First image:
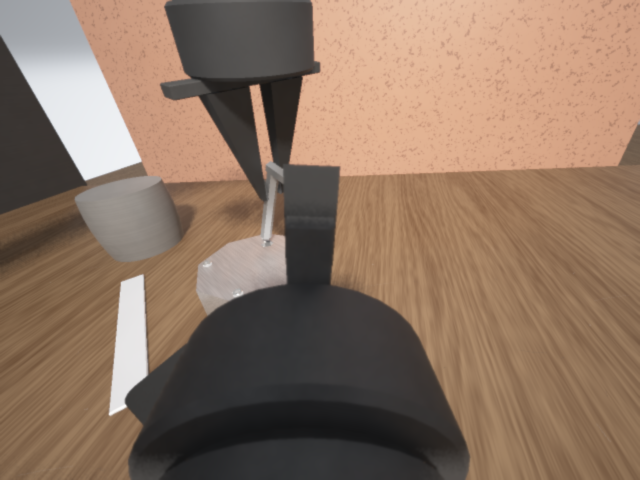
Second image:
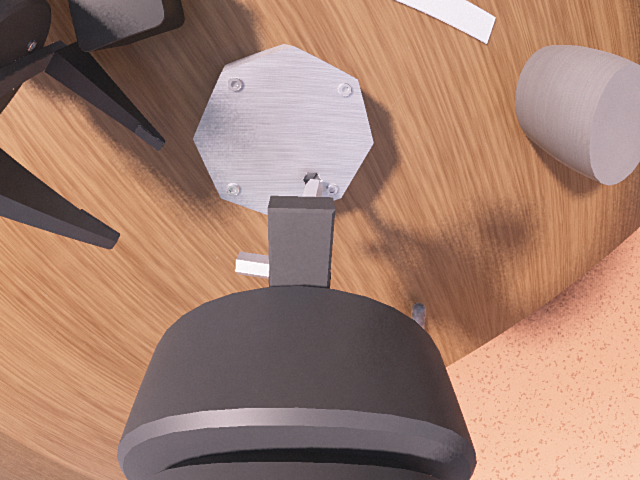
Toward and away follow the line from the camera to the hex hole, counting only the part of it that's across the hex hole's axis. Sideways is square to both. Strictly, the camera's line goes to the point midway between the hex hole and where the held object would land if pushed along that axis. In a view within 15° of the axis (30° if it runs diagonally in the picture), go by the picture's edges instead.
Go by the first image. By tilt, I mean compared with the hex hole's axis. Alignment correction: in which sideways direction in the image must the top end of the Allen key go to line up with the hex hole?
Left
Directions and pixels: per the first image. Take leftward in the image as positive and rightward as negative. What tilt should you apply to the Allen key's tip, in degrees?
-16°
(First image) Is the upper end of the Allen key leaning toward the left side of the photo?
No
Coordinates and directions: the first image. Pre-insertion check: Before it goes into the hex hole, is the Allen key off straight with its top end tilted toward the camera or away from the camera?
Its top end is tilted 12° toward the camera.
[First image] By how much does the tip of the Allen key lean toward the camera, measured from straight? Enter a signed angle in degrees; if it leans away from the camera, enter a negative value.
-12°
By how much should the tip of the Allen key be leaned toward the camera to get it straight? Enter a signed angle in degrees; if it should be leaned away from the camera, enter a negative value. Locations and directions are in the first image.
12°
